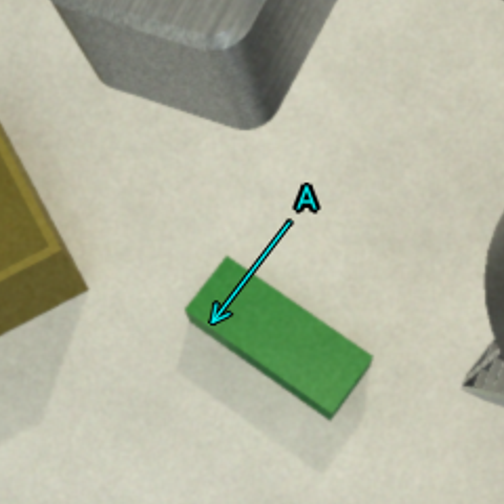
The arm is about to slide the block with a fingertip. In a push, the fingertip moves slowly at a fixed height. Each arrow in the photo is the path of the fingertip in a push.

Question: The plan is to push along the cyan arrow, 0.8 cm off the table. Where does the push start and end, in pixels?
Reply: From [289, 222] to [212, 322]

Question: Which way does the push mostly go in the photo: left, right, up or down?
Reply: down

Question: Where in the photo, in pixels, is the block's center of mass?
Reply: [278, 338]

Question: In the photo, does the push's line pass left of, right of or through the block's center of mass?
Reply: Left of it

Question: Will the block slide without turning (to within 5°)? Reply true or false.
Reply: false
